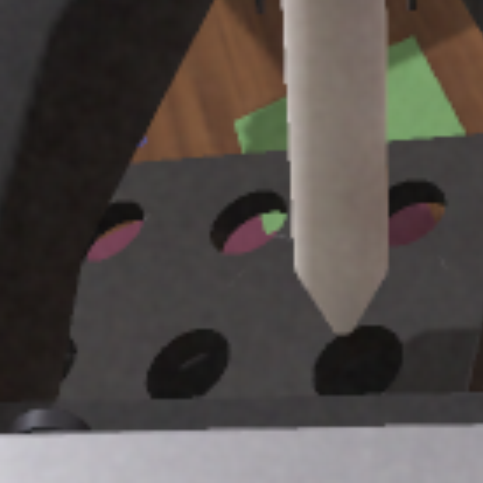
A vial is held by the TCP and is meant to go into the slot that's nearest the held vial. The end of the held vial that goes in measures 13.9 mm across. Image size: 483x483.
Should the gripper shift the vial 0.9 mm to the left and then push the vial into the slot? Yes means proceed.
No. Tilt the vial's back end 19 deg to the left and 7 deg away from the viewer, pivoting on its bottom. Then make that move, and guide it straight in.

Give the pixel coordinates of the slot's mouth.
(357, 364)

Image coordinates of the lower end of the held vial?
(343, 325)

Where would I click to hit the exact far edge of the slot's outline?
(341, 333)

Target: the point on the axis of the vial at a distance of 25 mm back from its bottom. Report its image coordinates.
(339, 194)

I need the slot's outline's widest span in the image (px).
99 px

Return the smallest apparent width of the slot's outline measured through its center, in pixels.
72 px

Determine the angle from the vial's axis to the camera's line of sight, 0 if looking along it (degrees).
44 deg

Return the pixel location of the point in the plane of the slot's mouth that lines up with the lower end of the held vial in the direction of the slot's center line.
(363, 363)

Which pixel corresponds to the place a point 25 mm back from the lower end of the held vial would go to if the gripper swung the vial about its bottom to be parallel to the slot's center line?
(279, 204)

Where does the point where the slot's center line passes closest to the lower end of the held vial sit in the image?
(337, 327)
